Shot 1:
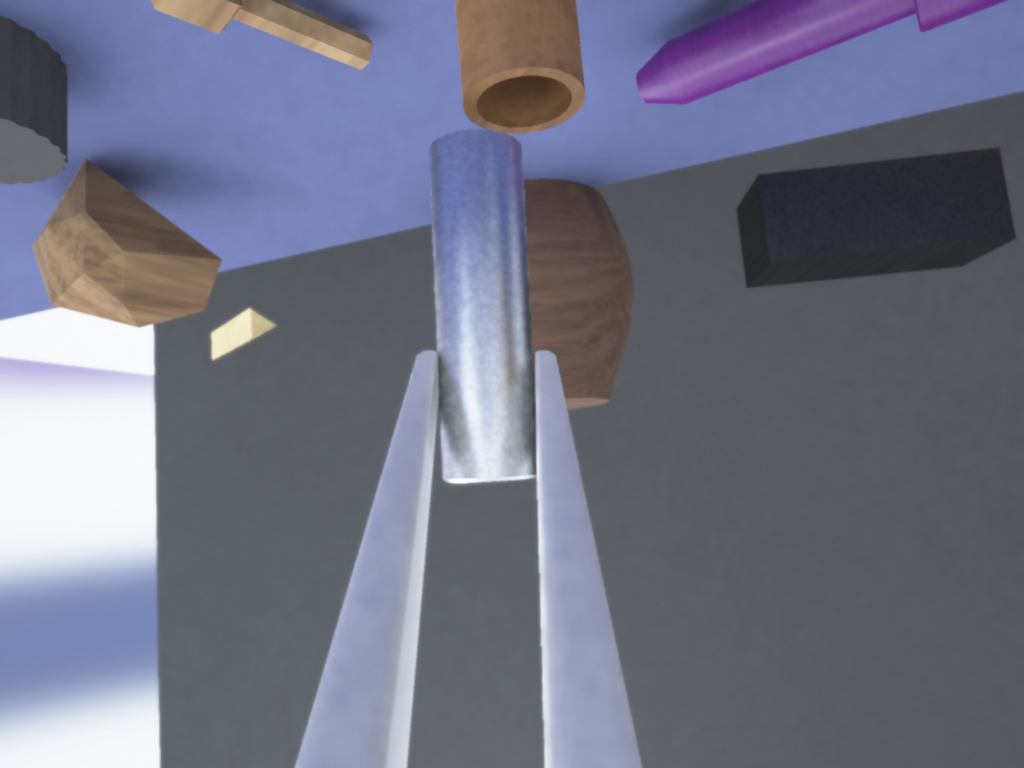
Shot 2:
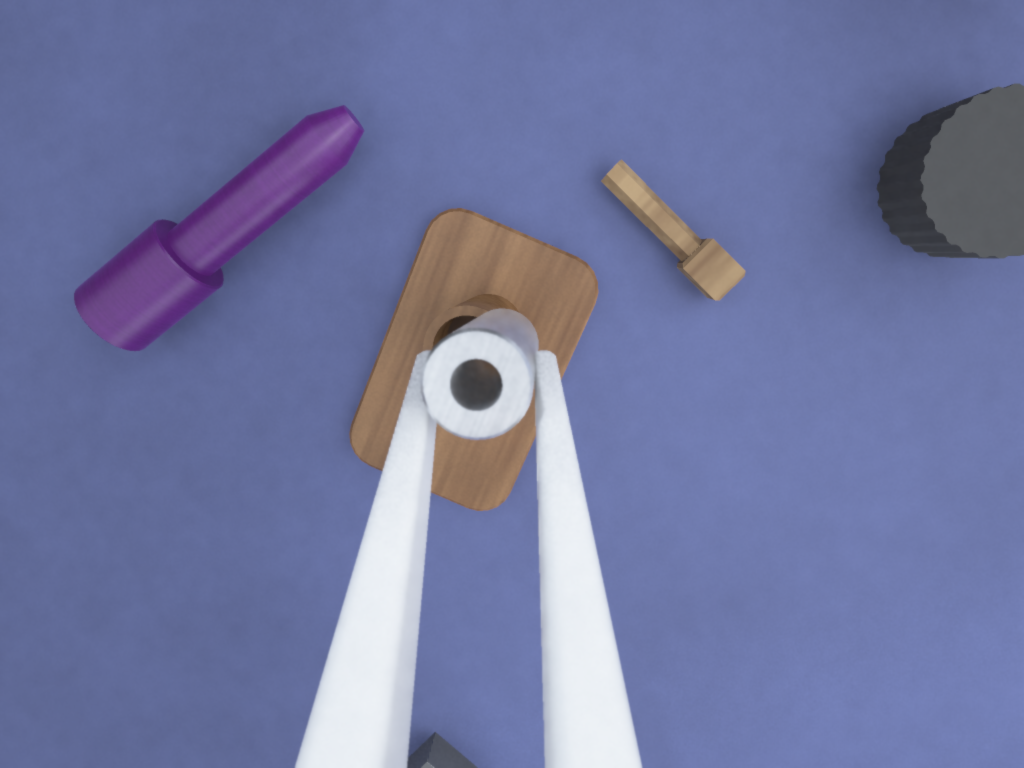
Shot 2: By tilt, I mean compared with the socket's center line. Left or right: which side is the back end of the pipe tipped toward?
Right
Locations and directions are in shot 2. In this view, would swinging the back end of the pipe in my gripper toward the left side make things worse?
No
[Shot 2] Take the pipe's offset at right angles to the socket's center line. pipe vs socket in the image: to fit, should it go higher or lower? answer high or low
low
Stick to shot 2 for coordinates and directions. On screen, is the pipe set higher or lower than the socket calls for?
higher
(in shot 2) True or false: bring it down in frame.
True
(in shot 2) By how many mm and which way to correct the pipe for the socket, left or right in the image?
9.1 mm left
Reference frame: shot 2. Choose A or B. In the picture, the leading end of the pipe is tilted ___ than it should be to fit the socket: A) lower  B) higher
A
